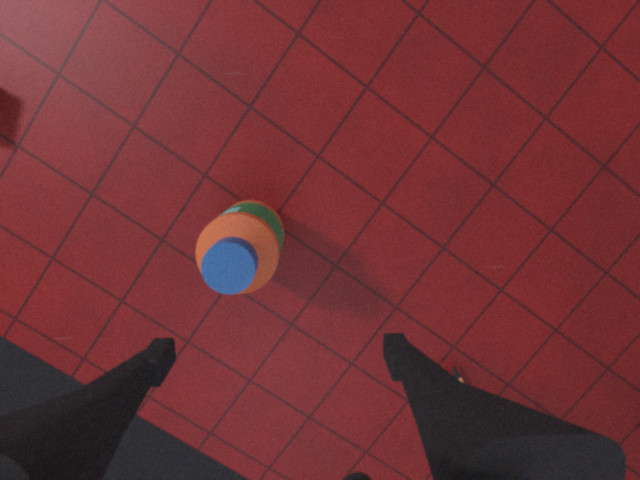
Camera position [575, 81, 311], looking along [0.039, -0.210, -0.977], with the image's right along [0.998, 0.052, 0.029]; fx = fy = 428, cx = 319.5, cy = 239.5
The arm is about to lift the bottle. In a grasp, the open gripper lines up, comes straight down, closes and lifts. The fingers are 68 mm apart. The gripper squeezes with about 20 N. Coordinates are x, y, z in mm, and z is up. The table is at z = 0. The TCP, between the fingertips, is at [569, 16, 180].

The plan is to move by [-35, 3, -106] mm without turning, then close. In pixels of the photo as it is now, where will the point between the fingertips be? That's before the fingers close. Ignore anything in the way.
[229, 255]

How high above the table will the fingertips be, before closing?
74 mm

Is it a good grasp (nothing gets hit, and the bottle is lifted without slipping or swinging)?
Yes

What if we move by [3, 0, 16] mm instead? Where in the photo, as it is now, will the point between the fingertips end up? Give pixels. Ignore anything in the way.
[287, 372]

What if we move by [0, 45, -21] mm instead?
[287, 202]

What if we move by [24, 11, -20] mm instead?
[349, 297]

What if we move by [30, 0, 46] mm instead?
[401, 444]

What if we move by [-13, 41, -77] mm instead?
[265, 195]

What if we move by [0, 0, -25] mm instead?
[284, 317]

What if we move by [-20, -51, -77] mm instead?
[247, 369]

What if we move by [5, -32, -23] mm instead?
[293, 394]
